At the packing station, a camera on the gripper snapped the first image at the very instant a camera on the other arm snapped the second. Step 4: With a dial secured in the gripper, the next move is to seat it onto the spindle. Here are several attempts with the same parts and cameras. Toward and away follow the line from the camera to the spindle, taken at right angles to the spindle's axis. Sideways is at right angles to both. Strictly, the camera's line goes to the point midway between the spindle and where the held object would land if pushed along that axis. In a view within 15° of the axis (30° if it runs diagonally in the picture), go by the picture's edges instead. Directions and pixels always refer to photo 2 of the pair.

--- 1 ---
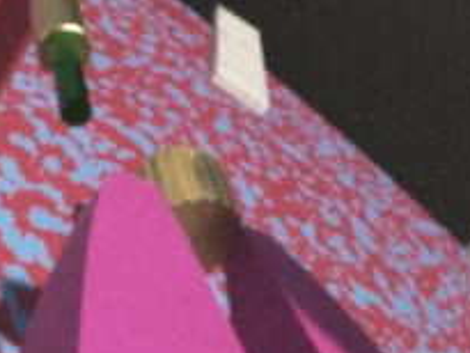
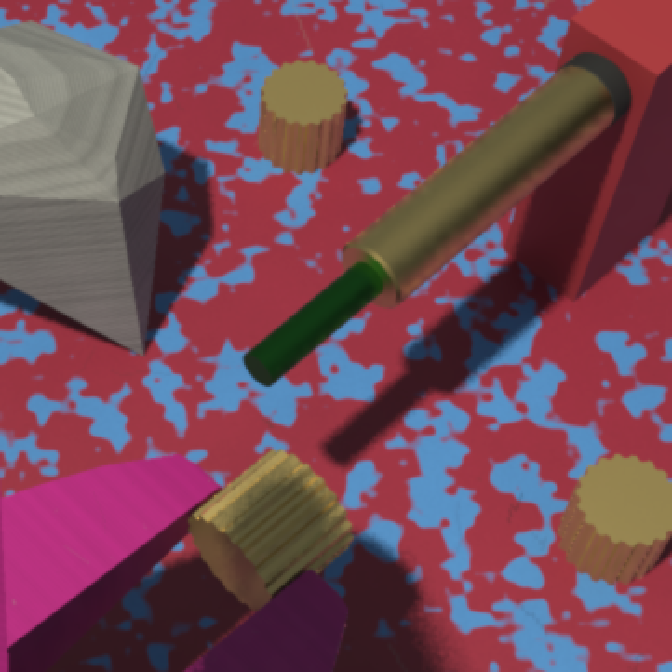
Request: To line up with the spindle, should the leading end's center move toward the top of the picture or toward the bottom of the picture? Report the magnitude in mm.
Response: Up, 20.4 mm

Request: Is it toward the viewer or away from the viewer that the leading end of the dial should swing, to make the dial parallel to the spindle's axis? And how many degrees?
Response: Away, 1°

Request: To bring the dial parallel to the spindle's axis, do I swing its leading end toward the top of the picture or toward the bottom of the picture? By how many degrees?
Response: Up, 1°

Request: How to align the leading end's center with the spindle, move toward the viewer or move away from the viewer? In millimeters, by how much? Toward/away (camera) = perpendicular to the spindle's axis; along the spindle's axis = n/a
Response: Away, 7.8 mm

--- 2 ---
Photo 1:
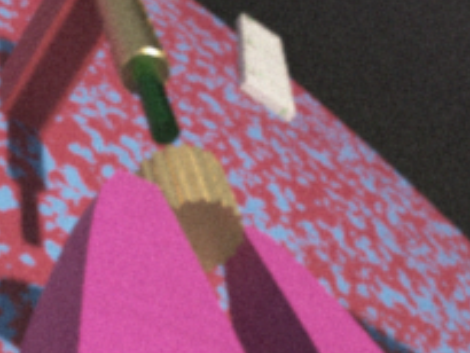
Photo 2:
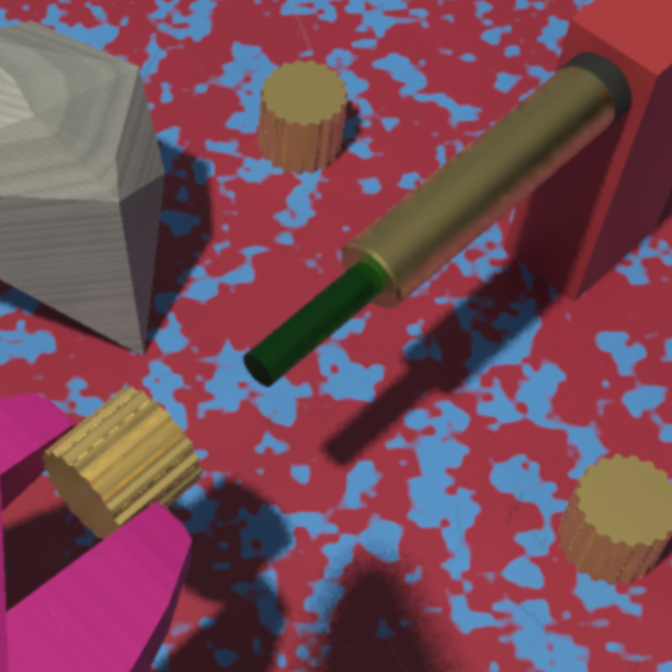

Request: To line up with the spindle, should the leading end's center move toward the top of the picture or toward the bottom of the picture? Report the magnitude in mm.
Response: Down, 2.0 mm

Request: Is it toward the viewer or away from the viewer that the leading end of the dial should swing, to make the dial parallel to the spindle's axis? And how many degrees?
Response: 0°

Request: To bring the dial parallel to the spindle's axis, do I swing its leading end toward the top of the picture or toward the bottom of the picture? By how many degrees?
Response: 0°

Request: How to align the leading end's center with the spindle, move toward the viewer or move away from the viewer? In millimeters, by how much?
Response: Toward, 0.5 mm

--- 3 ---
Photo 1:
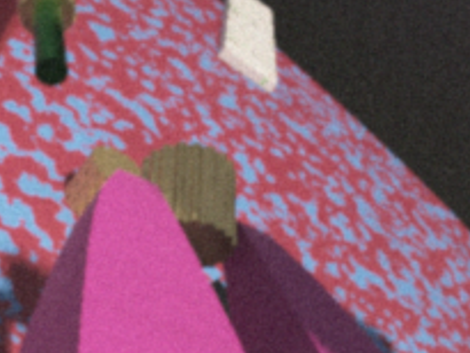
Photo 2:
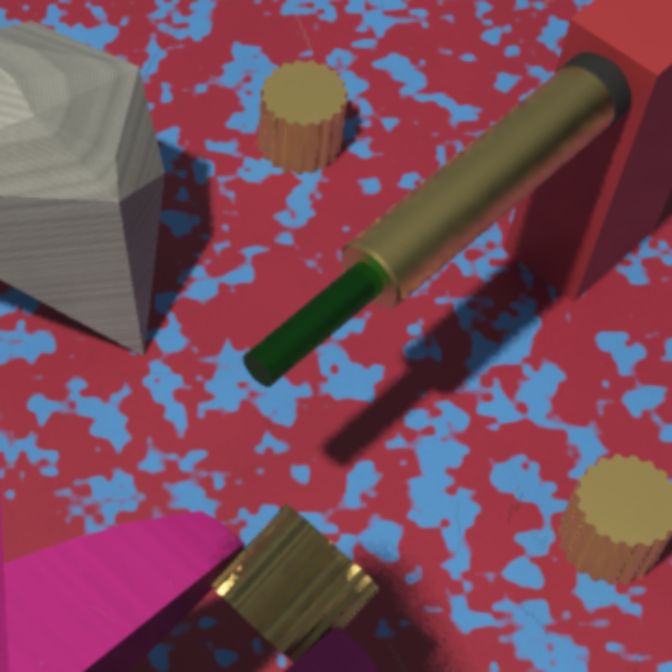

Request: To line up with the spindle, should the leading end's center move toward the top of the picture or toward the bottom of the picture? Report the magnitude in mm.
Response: Up, 28.0 mm

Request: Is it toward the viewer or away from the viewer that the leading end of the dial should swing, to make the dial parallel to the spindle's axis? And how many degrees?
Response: Away, 19°

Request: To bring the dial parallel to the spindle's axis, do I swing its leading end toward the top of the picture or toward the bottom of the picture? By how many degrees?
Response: Down, 6°

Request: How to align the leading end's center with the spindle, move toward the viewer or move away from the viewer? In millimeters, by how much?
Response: Away, 9.6 mm

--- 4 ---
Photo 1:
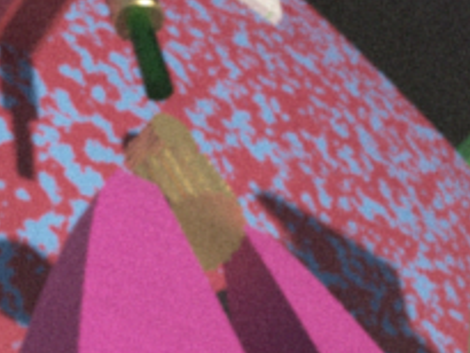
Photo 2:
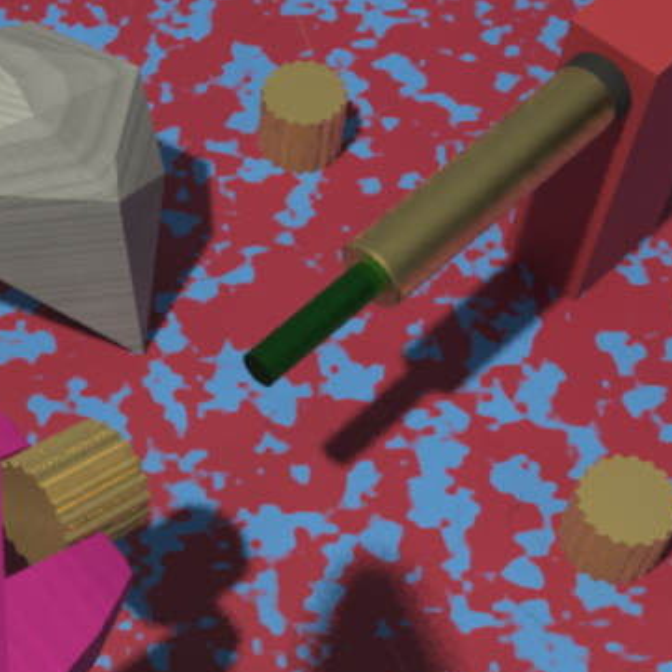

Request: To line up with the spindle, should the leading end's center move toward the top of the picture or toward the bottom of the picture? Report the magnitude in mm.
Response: Down, 2.3 mm

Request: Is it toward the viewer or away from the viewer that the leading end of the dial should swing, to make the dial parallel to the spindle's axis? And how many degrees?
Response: Toward, 14°

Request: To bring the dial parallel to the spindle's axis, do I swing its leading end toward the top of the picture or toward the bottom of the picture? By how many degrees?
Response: Up, 10°

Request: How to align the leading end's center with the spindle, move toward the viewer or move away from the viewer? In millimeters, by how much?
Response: Toward, 2.5 mm

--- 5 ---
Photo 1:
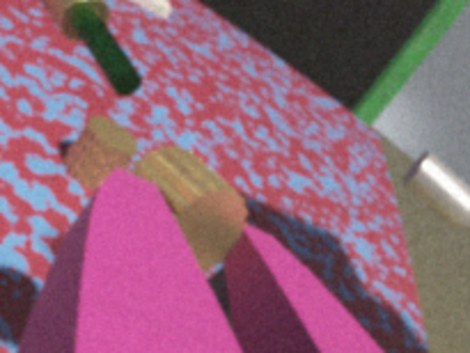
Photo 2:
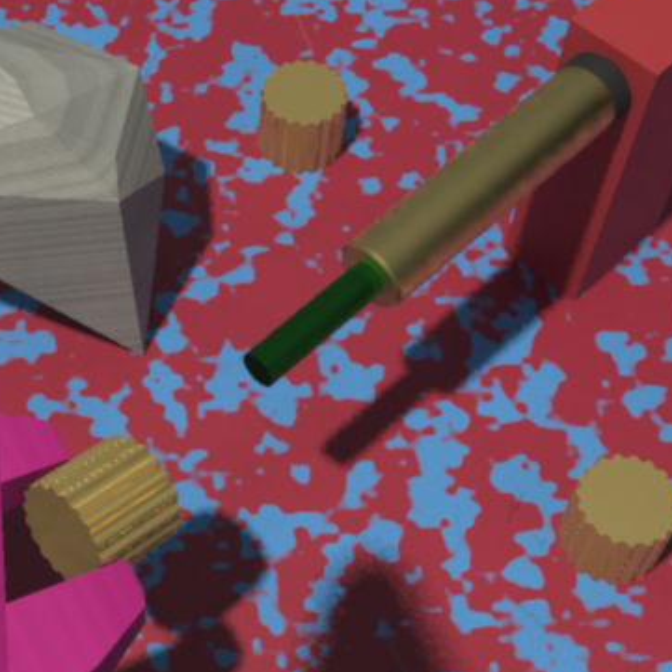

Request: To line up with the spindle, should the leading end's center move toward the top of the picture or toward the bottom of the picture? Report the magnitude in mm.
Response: Up, 2.2 mm

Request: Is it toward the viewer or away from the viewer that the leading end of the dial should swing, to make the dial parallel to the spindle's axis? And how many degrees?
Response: Toward, 12°

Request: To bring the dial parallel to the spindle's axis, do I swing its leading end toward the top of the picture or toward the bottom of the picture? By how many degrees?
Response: Up, 6°

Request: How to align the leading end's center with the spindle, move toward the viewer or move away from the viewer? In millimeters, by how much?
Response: Toward, 6.1 mm

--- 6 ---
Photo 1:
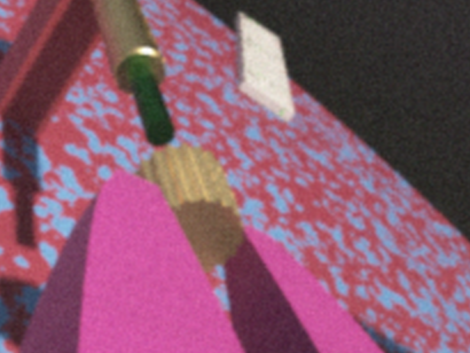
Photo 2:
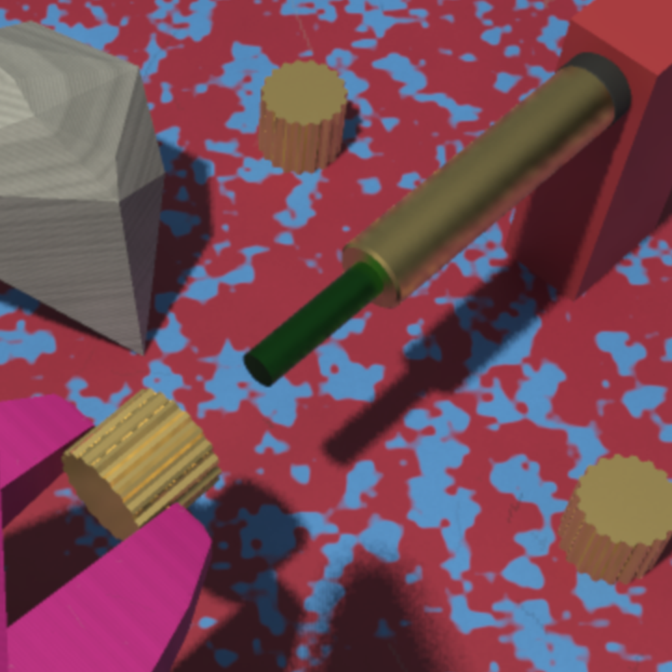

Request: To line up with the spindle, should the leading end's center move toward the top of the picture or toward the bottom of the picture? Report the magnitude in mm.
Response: 0.0 mm

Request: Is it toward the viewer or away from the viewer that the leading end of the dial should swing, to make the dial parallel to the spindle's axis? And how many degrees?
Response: 0°

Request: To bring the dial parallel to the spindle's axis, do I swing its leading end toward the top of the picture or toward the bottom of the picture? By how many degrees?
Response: 0°

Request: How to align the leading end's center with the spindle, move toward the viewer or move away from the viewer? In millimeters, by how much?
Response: 0.0 mm
